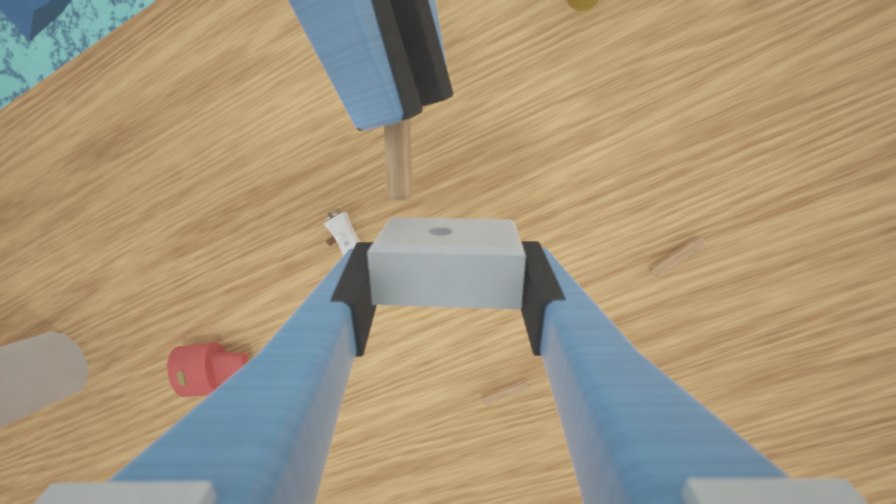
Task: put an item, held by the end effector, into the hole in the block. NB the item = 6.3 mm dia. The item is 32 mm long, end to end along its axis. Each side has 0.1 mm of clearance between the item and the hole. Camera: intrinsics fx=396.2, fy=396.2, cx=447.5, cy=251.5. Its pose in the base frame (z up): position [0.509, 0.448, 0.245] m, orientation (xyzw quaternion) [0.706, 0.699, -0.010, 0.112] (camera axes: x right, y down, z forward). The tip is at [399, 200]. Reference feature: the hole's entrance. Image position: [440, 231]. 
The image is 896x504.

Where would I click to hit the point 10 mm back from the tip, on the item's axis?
[398, 158]
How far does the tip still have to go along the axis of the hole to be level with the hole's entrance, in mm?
10 mm
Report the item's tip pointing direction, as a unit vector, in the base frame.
[1.00, -0.01, 0.00]
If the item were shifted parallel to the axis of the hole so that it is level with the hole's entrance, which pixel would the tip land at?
[401, 236]
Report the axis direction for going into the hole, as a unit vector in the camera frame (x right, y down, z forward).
[0.00, 0.93, 0.37]
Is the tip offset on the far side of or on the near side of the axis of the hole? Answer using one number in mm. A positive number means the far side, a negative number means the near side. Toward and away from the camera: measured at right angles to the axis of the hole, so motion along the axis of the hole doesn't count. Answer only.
-4
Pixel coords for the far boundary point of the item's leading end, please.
[400, 200]
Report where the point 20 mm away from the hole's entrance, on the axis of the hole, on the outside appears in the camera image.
[440, 154]
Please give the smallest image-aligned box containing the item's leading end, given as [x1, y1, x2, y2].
[390, 200, 408, 200]
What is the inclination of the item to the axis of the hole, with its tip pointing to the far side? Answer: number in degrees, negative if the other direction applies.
-13
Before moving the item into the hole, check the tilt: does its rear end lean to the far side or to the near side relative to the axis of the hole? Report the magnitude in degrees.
13 deg to the far side
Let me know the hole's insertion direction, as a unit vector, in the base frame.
[0.97, -0.06, -0.23]
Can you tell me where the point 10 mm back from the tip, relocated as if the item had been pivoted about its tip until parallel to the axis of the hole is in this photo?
[397, 158]
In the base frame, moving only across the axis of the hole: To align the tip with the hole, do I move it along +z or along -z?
-z
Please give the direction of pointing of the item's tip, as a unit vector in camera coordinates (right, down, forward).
[0.02, 0.99, 0.15]
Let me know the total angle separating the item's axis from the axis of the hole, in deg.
13
